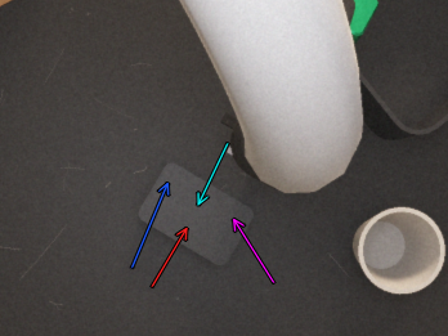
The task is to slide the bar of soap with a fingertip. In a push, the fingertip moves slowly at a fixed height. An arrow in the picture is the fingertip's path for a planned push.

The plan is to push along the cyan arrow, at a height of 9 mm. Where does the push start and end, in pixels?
From [227, 143] to [198, 204]

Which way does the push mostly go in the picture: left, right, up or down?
down

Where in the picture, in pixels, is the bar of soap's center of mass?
[195, 213]

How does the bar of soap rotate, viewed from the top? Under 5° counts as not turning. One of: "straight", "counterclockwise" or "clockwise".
straight
